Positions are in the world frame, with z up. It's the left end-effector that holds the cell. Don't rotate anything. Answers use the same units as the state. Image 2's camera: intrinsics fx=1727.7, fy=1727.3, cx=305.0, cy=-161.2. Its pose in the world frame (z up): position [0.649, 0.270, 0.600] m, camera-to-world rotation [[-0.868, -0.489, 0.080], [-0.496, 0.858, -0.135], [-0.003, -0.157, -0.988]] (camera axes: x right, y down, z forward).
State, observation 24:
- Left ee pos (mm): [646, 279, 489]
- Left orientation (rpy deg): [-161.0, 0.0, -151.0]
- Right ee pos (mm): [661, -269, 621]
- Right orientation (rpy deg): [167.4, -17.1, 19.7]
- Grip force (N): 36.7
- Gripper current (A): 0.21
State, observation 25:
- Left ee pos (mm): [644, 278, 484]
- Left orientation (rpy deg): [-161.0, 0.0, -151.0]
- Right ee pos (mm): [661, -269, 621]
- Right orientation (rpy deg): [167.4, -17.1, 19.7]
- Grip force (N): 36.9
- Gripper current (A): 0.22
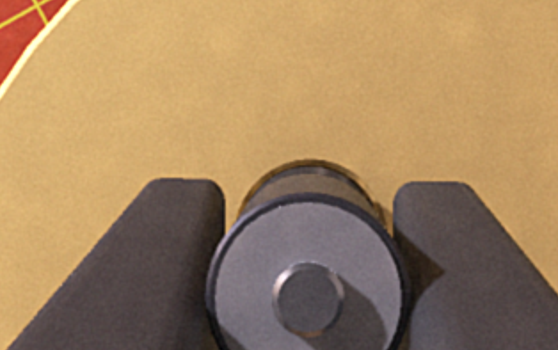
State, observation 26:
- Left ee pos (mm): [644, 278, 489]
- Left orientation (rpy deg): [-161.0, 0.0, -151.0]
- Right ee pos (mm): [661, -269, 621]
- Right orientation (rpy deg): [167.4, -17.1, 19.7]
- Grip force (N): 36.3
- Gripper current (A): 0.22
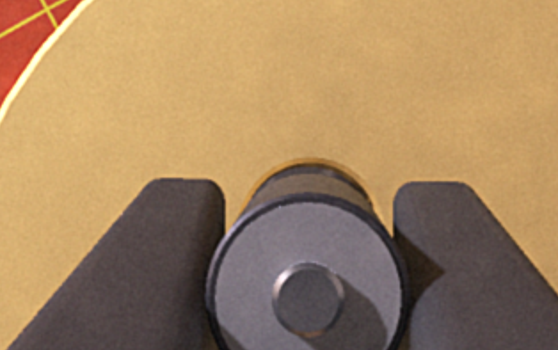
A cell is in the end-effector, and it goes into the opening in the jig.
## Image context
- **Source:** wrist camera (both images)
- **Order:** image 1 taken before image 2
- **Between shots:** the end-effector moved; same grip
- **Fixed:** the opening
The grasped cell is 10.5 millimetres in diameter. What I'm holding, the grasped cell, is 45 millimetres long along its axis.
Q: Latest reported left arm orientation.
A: [-161.0, 0.0, -151.0]
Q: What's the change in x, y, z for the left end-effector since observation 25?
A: [0, 0, 5]
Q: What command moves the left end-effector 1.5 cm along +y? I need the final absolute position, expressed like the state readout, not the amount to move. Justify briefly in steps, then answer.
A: Now at [644, 278, 489]
Move by [0, 15, 0]
x: 644 + 0 = 644
y: 278 + 15 = 293
z: 489 + 0 = 489
Final answer: [644, 293, 489]
